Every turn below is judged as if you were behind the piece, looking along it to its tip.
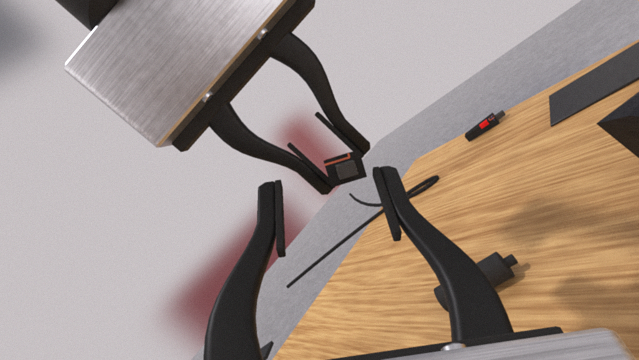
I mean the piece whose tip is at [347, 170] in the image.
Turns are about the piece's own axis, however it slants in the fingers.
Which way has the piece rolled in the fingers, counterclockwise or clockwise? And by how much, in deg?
counterclockwise, 30°
